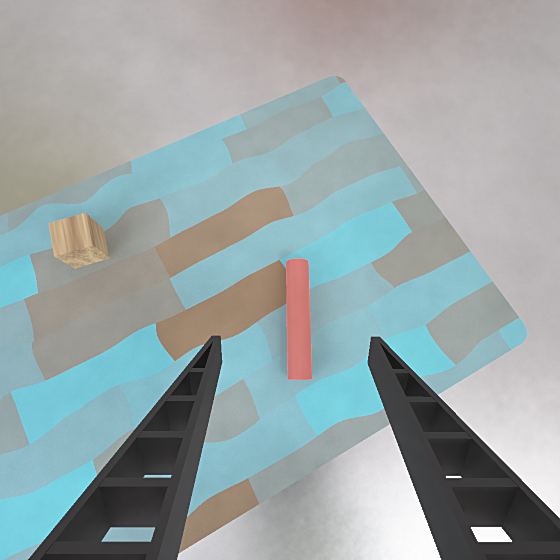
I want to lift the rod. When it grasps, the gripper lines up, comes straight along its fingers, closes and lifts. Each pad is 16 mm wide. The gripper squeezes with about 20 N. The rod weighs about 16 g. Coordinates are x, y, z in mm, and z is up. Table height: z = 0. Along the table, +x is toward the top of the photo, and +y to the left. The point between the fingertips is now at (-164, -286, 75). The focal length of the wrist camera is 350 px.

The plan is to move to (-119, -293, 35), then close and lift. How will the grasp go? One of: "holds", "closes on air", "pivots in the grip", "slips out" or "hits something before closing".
closes on air
